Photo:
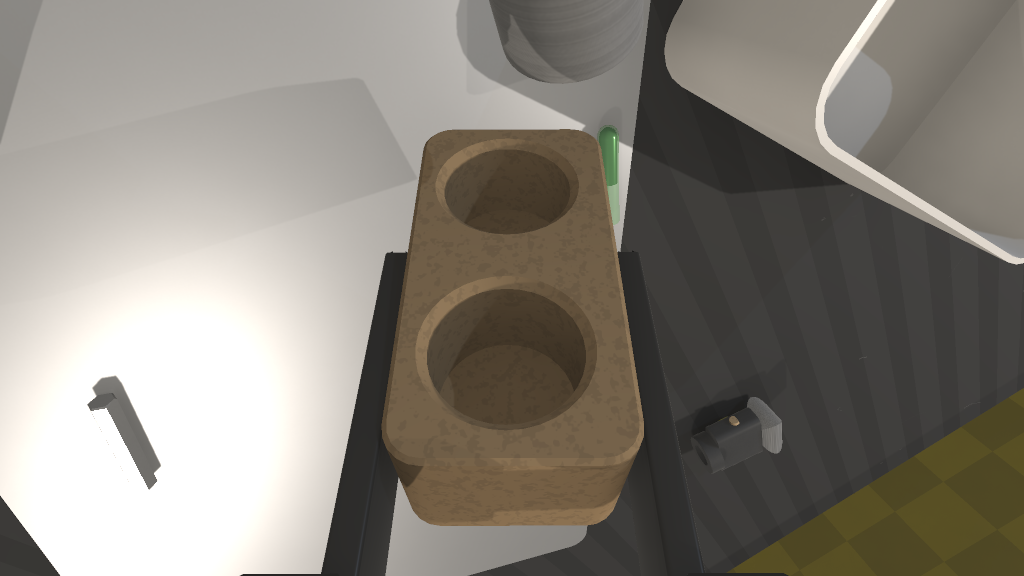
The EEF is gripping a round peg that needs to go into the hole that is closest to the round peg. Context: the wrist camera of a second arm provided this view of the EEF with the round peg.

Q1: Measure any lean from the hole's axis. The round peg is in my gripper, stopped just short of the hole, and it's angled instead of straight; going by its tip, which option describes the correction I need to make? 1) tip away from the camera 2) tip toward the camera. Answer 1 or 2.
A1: 2

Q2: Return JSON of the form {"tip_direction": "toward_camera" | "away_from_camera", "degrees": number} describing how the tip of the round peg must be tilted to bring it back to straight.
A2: {"tip_direction": "toward_camera", "degrees": 15.8}

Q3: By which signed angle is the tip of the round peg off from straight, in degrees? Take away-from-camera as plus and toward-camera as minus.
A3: +15.8°

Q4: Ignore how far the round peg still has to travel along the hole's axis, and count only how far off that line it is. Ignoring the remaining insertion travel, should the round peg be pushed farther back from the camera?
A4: No.

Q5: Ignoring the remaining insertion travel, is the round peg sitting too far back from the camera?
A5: Yes.

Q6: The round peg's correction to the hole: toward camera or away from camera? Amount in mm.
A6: Toward camera, 9.7 mm.

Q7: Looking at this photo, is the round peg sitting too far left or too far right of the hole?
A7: It's sitting too far right.

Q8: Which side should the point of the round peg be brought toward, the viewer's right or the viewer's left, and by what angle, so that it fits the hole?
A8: The viewer's left, 11.0°

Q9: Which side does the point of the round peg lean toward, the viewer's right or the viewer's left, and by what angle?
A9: The viewer's right, 11.0°
